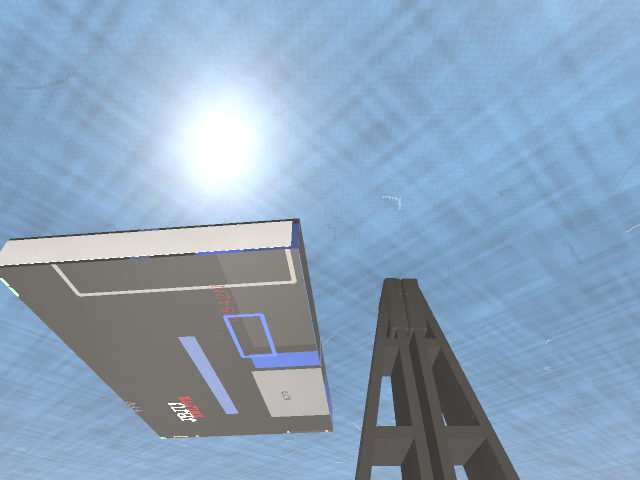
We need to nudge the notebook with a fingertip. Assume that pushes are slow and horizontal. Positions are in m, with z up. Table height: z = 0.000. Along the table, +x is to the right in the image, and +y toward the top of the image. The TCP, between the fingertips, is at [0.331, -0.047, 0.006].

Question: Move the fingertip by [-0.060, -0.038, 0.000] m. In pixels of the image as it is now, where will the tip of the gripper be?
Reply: [233, 351]

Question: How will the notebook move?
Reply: It slides along with almost no turn.

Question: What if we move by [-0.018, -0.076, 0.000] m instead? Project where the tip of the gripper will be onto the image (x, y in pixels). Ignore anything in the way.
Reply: [336, 392]

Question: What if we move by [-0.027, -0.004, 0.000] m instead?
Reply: [314, 300]
